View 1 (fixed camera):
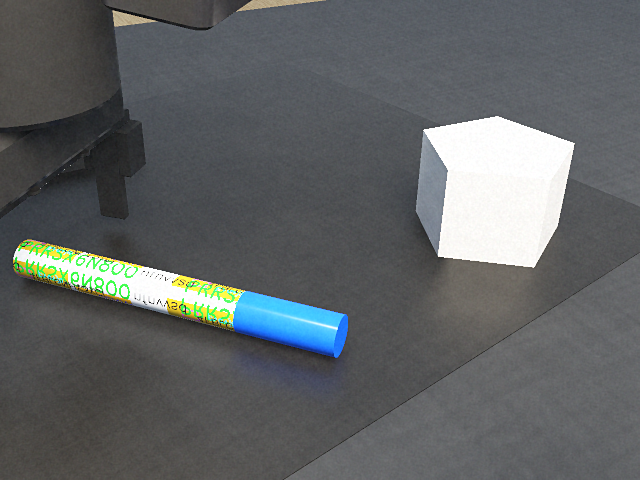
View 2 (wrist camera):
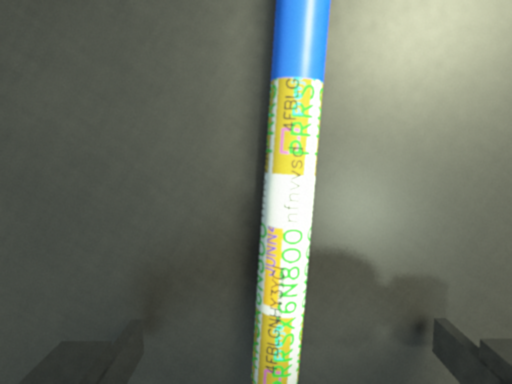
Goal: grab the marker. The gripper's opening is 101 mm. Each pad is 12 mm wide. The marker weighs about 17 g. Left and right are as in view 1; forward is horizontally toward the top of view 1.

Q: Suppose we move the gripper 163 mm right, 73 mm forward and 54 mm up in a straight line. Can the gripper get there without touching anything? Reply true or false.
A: true
